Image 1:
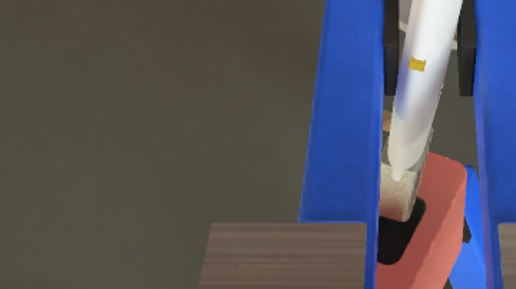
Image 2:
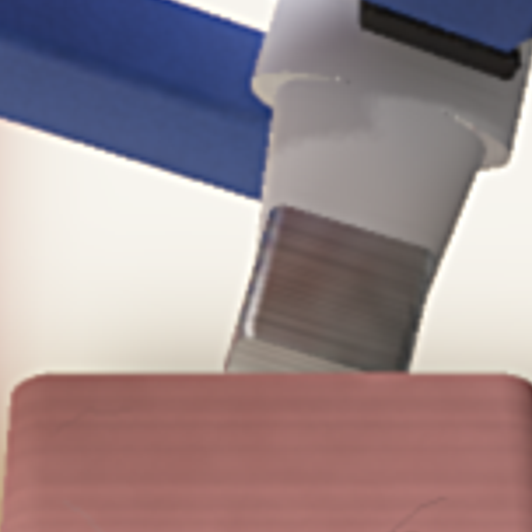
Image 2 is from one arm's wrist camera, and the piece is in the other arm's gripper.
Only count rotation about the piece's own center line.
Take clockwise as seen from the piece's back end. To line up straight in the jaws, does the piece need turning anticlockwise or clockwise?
anticlockwise
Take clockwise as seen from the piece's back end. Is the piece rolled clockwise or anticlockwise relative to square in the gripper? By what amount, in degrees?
13° clockwise
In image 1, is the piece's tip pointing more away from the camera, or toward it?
away
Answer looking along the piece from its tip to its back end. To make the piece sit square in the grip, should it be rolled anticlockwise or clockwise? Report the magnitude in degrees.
13° clockwise
